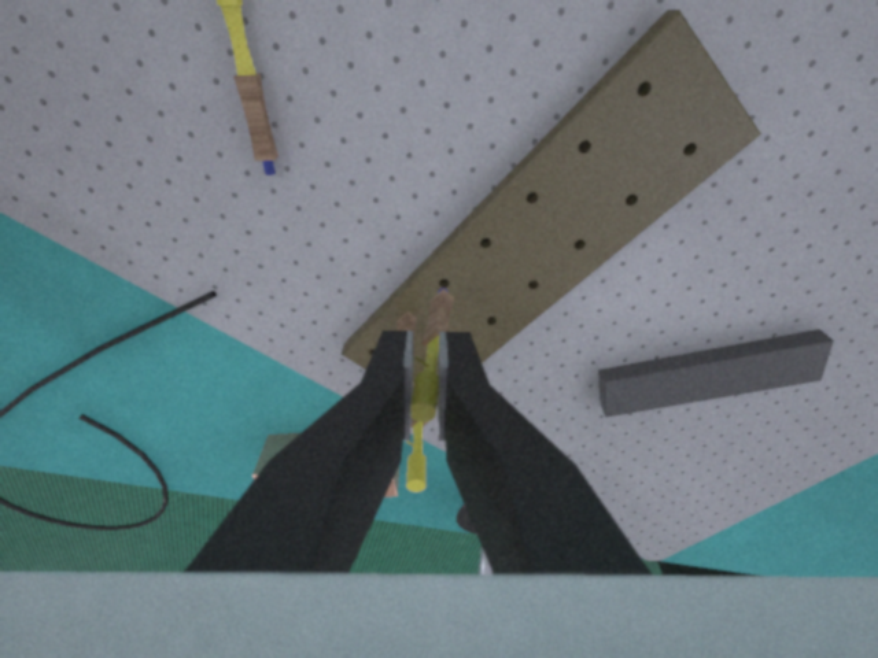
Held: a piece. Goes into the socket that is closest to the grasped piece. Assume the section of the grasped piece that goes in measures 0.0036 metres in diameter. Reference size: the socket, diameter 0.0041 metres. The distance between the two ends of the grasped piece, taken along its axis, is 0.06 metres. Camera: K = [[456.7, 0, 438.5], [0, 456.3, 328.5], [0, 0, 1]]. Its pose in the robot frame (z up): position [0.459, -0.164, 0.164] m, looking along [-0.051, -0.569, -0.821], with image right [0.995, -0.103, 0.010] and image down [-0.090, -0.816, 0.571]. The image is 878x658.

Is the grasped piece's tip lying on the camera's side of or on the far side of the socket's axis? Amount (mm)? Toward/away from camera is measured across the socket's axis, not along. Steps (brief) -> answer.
Tip at x=443, y=291, socket at x=444, y=283
Gap along the axis ≈ 15.0 mm
Pushed straight in, it lands at x=442, y=271
Its miss has a component of 11.6 px towards the camera
Scale that way ≈ 2.3 px/mm
Offset = 11.6 / 2.3 = 5.0 mm
Answer: 5.0 mm to the camera's side
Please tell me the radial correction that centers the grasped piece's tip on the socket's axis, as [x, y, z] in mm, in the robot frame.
[0.1, -5.1, 0.0]
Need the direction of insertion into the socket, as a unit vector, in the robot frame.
[0.00, 0.00, -1.00]
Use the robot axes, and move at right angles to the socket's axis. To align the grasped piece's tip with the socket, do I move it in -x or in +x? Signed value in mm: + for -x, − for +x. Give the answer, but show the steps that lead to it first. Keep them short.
Move right ≈ 0.4 mm, along [1.00, -0.06, 0.00]
Move away from the camera ≈ 5.1 mm, along [-0.06, -1.00, 0.00]
x: 0.4 × 1.0 + 5.1 × -0.06 = 0.1 mm
Answer: -0.1
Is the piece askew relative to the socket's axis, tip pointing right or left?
Right
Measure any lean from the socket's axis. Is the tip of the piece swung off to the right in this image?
Yes.
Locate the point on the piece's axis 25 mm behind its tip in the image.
x=436, y=332
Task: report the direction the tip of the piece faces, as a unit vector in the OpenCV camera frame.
[0.10, -0.57, 0.82]
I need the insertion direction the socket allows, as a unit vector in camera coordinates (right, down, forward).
[-0.01, -0.57, 0.82]
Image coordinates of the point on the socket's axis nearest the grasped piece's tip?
x=445, y=303
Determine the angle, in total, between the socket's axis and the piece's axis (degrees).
6
